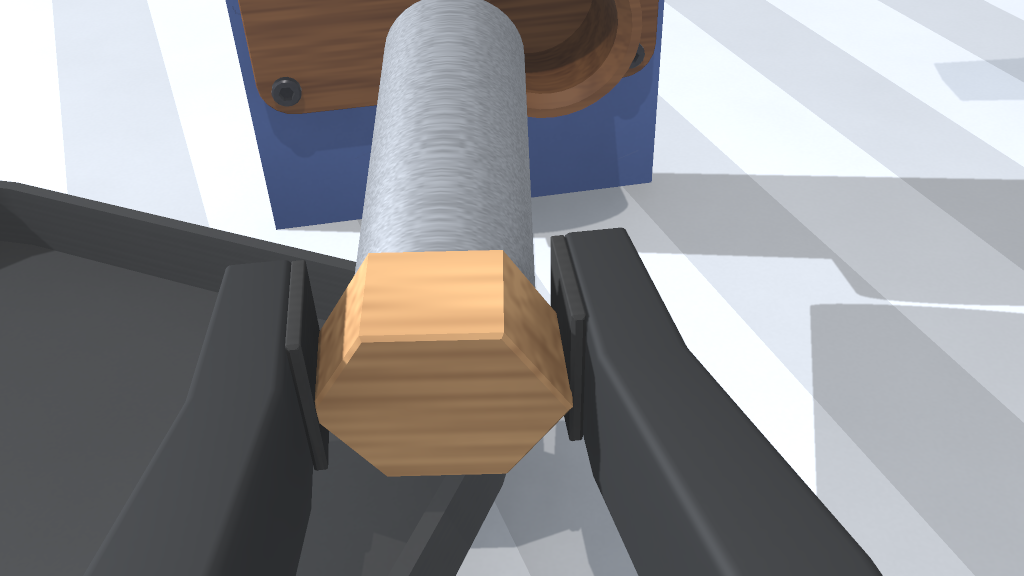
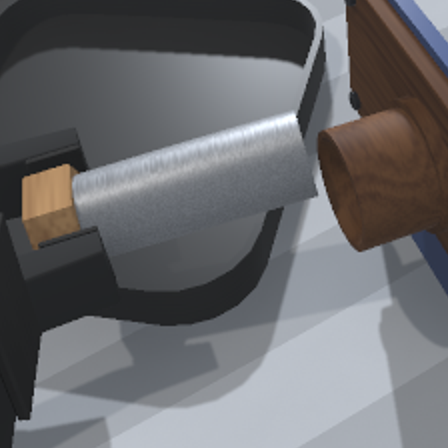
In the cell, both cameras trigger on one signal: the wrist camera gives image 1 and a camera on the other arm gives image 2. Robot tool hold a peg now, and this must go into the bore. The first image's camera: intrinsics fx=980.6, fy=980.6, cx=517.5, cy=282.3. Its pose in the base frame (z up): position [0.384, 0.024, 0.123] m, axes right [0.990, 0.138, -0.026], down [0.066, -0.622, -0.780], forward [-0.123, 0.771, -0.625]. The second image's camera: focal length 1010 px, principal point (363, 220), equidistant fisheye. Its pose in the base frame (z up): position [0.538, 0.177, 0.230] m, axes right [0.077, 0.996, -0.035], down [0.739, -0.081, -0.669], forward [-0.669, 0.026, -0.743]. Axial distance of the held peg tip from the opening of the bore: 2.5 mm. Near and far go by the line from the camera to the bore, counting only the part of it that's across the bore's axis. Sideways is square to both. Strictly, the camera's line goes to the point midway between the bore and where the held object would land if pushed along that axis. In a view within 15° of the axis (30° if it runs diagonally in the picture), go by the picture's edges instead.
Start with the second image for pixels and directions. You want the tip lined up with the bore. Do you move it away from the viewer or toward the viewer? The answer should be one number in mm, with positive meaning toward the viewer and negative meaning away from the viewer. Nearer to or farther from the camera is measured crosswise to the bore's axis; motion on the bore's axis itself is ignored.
12.4

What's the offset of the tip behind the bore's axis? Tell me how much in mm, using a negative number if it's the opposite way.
12.4

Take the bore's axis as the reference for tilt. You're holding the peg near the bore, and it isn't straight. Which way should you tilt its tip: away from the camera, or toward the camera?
away

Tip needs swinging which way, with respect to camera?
Away from the camera.
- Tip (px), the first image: (454, 57)
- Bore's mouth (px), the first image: (552, 35)
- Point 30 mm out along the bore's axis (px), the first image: (596, 121)
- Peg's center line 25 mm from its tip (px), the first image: (450, 151)
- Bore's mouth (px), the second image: (340, 191)
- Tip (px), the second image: (306, 152)
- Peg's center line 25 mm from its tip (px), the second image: (213, 180)
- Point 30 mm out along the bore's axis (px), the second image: (224, 229)
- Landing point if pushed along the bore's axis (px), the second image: (315, 149)
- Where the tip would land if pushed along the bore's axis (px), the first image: (452, 50)

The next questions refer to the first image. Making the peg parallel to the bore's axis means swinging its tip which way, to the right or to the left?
Left

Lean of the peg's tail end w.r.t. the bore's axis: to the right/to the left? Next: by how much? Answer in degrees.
11° left
